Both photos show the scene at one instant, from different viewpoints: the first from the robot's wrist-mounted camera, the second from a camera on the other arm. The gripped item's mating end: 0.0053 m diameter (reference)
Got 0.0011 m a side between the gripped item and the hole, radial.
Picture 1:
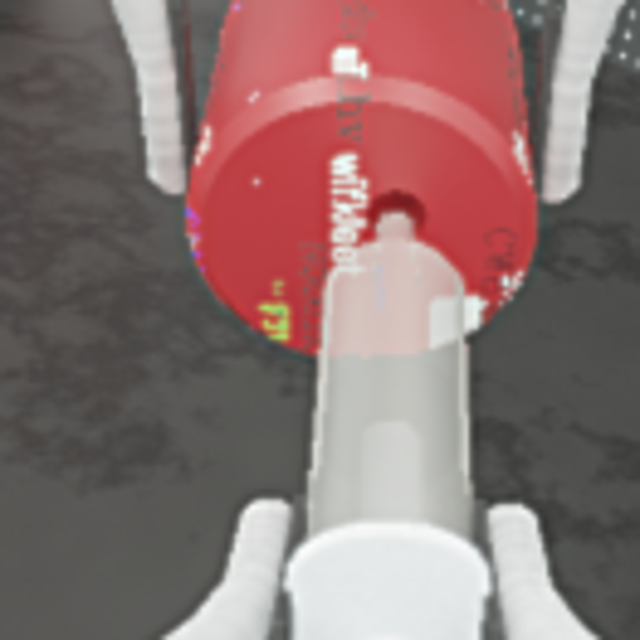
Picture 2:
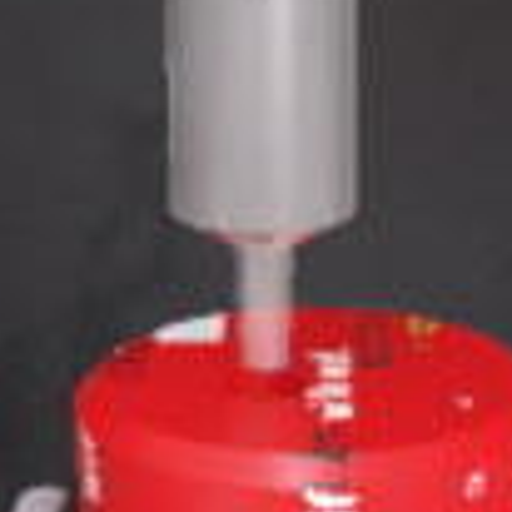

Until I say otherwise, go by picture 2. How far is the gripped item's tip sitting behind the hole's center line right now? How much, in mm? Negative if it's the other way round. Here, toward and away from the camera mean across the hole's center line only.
0.2

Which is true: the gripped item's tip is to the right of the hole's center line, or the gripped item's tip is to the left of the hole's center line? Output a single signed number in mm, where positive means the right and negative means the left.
0.0

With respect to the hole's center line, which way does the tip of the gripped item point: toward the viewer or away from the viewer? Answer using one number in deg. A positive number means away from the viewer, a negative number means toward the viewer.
0
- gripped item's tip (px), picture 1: (396, 226)
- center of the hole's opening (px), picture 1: (396, 215)
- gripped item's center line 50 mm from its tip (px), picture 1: (389, 520)
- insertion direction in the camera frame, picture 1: [0.01, -0.66, 0.75]
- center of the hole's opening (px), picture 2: (264, 384)
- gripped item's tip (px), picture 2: (264, 361)
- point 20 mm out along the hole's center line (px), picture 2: (262, 167)
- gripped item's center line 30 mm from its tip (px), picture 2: (261, 25)
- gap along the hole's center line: 2.1 mm
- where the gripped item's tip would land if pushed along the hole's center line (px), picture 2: (265, 384)
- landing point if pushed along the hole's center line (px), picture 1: (396, 216)

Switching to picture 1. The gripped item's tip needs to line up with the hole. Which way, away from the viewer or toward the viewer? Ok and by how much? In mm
toward, 0.2 mm
